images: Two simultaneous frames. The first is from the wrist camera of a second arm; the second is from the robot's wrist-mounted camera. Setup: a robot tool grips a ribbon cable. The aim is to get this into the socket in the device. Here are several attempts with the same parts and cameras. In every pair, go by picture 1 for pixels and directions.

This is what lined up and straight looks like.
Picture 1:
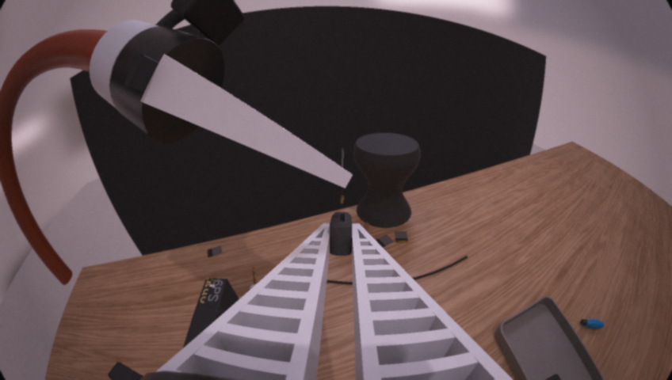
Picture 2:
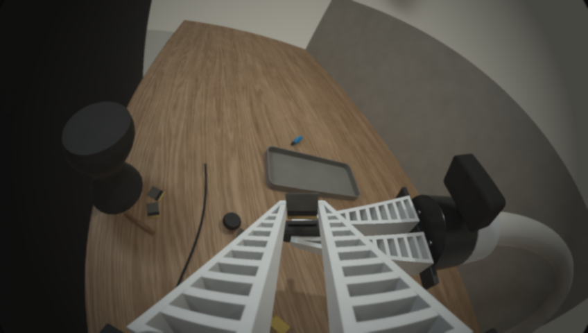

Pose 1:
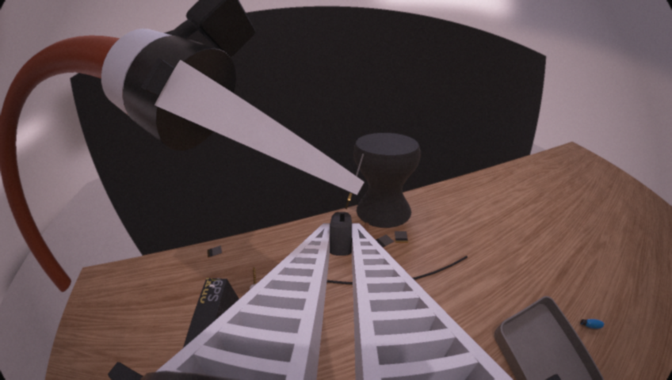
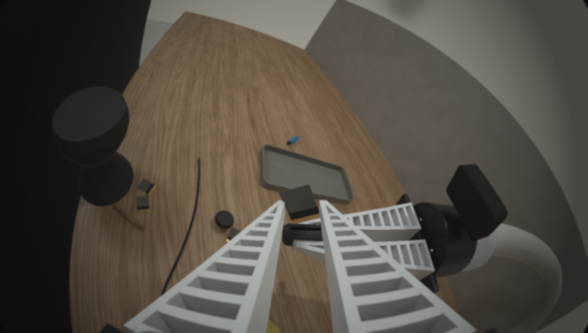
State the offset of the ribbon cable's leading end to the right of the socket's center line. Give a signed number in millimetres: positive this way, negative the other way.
2.8
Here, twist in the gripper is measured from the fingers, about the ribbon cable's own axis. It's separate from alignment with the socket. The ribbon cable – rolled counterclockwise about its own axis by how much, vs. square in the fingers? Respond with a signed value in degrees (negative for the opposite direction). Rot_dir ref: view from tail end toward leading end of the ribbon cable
-2
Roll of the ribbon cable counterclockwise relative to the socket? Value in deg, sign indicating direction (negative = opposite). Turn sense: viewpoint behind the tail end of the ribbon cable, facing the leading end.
0
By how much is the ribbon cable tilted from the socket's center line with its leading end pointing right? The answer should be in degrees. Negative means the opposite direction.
-16
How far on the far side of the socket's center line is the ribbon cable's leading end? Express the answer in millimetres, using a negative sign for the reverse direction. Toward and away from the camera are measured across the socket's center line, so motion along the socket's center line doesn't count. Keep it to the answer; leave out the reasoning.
-0.1

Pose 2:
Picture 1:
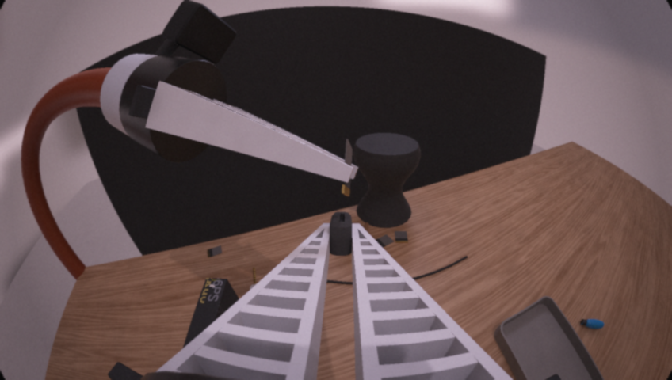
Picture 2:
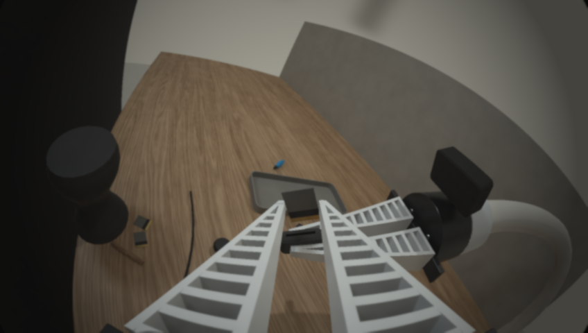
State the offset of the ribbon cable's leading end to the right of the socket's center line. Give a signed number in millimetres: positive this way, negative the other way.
2.0
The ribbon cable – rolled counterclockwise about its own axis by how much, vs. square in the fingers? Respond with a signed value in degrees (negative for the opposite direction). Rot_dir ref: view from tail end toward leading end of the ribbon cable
-1
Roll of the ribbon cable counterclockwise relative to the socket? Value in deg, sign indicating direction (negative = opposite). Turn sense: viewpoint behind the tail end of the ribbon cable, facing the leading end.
-9
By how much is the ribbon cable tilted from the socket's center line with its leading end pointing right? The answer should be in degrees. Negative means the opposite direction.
-4
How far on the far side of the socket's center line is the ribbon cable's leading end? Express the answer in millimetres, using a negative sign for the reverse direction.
-4.3

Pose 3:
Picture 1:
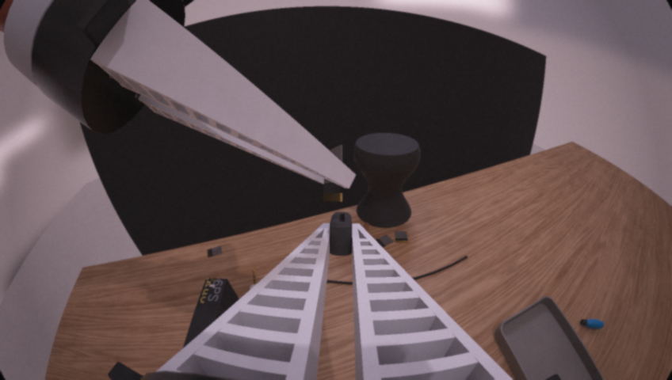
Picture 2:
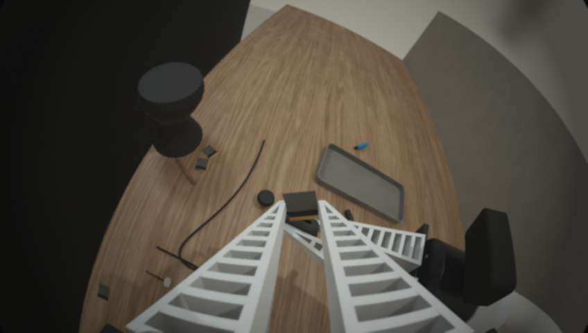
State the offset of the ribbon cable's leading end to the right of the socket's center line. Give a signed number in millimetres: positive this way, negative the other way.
-5.4
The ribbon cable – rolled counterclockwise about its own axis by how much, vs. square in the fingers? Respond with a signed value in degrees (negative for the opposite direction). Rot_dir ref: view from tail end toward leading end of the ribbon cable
0
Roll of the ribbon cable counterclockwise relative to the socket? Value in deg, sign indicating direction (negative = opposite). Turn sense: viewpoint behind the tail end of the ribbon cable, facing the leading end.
27
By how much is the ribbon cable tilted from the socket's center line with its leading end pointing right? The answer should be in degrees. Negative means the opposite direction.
0
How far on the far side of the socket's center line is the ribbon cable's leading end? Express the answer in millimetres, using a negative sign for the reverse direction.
-8.1

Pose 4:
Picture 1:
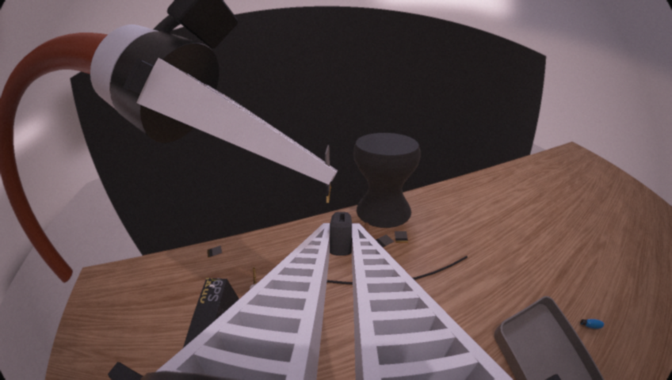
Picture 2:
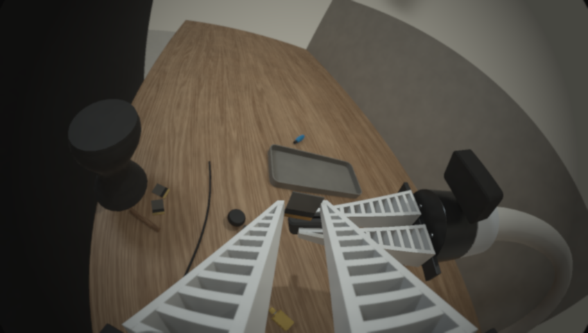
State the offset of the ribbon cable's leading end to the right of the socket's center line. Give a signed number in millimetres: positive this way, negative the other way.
-7.8
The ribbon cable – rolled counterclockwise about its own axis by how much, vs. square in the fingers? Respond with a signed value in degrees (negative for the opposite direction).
0
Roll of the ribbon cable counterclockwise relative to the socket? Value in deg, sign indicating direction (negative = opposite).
0
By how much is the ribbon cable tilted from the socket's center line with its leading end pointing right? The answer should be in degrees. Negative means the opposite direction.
2
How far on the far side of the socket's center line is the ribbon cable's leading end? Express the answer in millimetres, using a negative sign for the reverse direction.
10.0
